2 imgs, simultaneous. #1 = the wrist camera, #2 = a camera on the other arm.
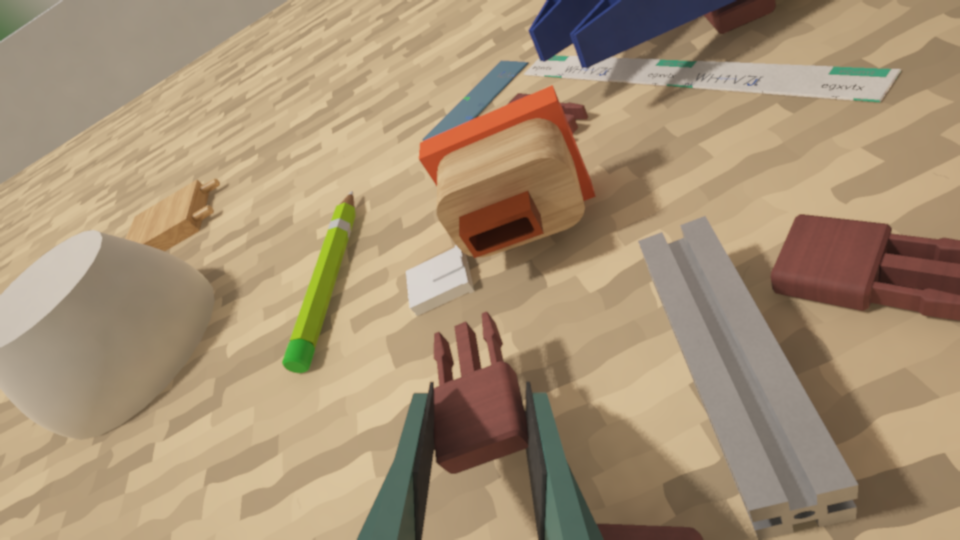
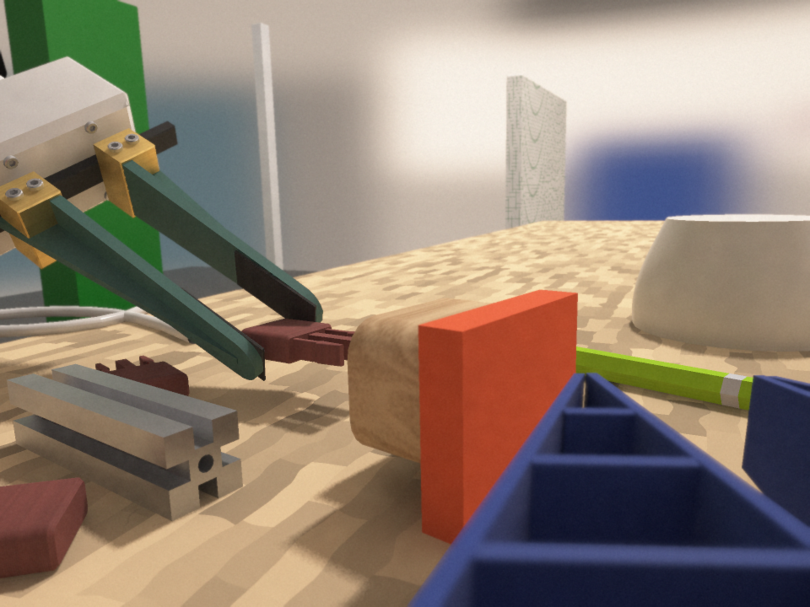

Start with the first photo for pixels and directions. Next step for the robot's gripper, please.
Tilt the held buckle's back end 6.0° to the left and 2.4° further from the camera, pivoting on its leading end. Shift the held buckle 13 mm to the right and 11 mm nearer to the camera. Then guide it straight in.
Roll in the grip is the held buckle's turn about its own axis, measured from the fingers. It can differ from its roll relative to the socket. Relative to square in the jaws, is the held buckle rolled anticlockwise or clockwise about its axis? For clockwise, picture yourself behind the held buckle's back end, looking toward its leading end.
Anticlockwise
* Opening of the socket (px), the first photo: [501, 234]
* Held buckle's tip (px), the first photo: [464, 328]
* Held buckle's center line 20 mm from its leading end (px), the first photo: [473, 382]
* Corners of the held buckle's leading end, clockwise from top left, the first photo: [433, 333], [487, 310], [496, 323], [443, 345]
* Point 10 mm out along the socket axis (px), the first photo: [503, 256]
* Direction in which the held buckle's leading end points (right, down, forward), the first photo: [-0.13, -0.68, 0.72]
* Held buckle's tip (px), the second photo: [357, 349]
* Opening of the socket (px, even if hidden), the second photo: [394, 359]
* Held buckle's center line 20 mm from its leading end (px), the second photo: [311, 343]
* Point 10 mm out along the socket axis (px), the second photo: [367, 353]
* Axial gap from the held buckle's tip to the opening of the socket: 30 mm
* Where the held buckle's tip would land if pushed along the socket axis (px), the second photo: [430, 363]
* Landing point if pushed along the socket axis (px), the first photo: [463, 260]
